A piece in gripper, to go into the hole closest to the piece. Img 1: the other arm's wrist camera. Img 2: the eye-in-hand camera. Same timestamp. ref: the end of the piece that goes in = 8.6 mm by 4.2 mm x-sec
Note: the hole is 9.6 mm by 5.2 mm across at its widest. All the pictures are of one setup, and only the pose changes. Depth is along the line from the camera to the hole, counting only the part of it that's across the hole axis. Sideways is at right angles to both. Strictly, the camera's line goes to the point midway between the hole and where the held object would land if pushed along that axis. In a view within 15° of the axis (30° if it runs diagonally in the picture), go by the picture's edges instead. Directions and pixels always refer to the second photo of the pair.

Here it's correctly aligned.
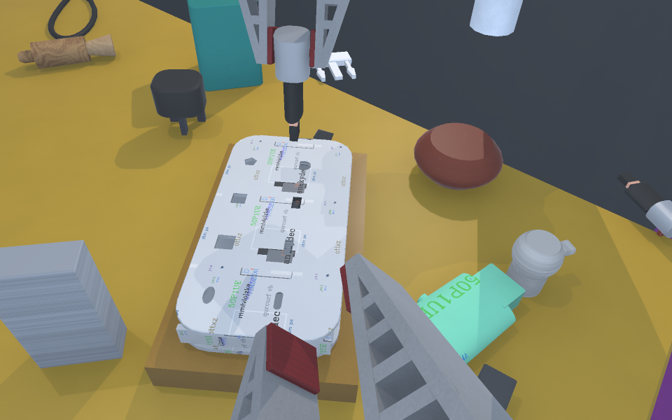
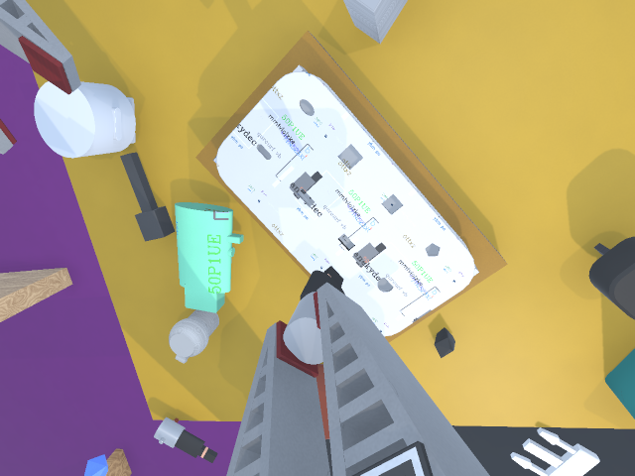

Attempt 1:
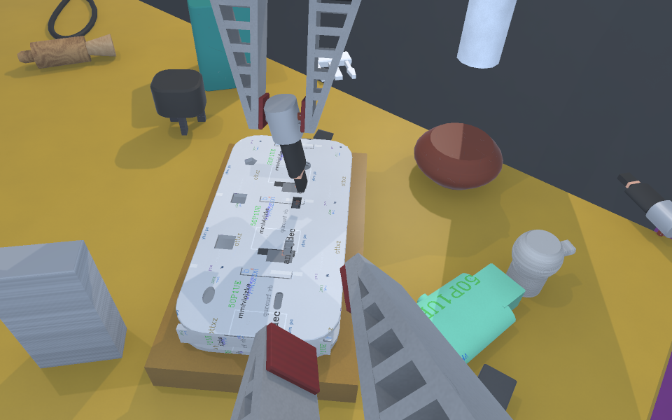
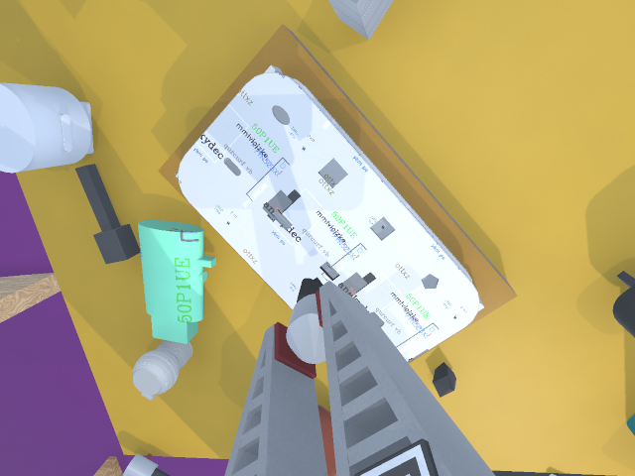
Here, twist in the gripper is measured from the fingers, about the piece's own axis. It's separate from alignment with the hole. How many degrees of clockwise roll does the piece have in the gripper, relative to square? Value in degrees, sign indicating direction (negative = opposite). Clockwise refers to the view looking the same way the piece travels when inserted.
6

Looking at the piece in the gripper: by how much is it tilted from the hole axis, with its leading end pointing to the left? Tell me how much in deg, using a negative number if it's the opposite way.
5

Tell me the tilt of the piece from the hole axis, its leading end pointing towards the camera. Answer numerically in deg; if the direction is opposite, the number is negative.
-10

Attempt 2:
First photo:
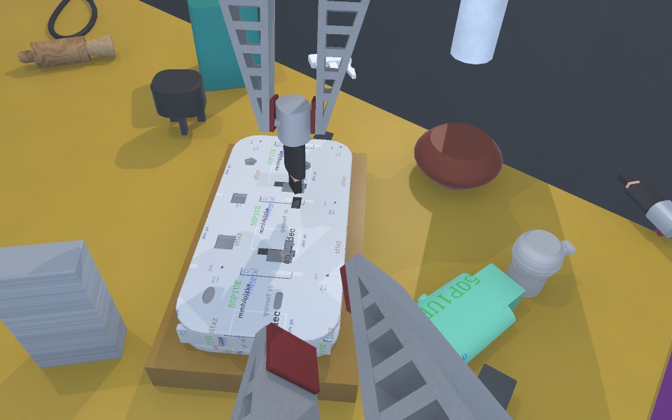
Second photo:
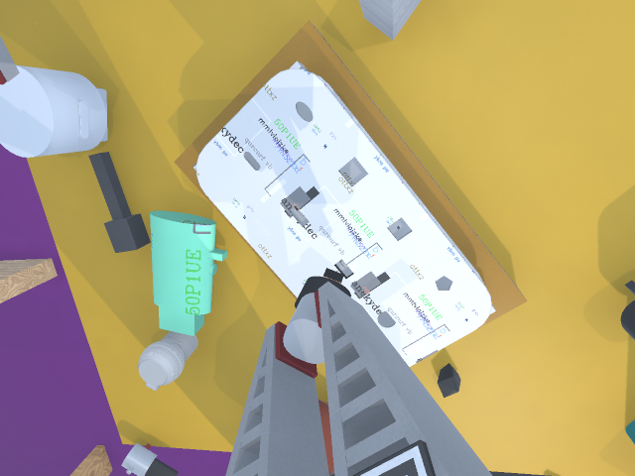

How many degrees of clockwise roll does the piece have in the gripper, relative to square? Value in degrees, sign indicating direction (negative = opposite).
-28

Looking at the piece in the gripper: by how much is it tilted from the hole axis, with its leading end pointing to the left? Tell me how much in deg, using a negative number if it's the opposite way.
0

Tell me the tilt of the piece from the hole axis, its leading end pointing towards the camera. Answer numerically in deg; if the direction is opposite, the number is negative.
0
